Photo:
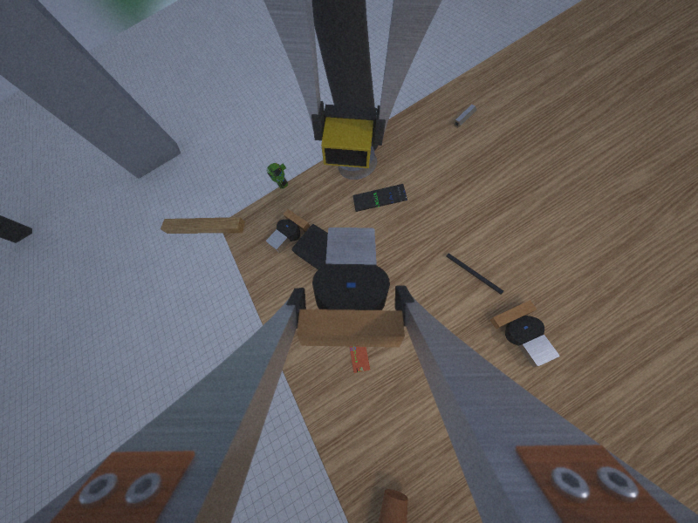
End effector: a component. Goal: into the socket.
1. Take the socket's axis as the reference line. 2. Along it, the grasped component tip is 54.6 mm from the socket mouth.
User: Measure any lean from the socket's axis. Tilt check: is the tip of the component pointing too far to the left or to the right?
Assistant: left

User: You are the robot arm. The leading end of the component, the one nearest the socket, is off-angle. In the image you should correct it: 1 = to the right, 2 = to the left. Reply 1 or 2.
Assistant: 1

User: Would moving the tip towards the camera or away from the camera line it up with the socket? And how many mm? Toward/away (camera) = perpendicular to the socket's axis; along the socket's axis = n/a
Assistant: towards, 2.6 mm

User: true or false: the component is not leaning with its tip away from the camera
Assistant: false

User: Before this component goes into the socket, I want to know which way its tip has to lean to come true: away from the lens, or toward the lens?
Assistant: Toward the lens
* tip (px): [351, 235]
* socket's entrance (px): [345, 157]
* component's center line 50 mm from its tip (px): [350, 311]
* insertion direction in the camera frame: [0.11, -0.93, 0.35]
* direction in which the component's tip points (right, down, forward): [0.02, -0.82, 0.57]
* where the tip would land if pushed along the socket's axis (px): [359, 161]
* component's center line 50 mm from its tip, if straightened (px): [342, 317]
